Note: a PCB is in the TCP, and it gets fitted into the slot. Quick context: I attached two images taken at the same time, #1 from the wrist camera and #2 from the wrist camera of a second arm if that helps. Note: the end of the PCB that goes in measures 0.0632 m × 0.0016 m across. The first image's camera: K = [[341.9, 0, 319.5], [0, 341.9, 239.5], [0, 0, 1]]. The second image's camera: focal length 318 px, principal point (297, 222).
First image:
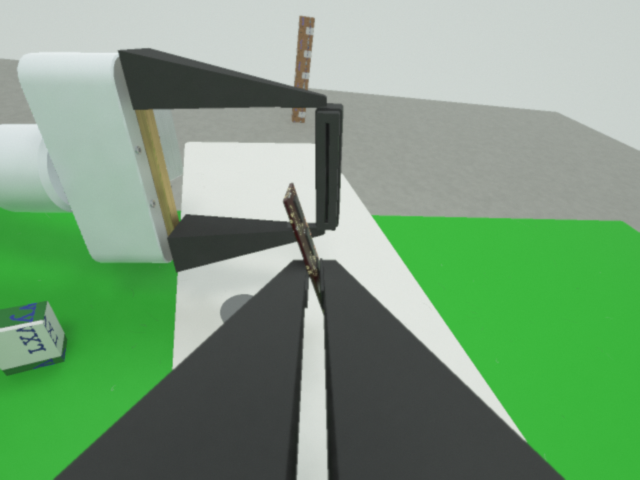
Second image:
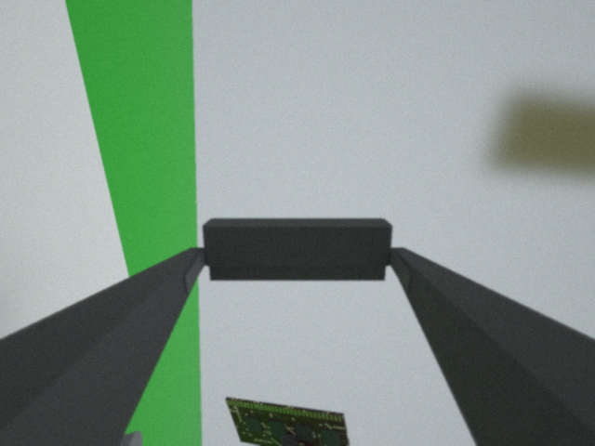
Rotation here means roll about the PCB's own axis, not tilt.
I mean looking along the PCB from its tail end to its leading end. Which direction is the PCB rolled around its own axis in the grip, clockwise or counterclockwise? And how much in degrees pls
18 deg counterclockwise
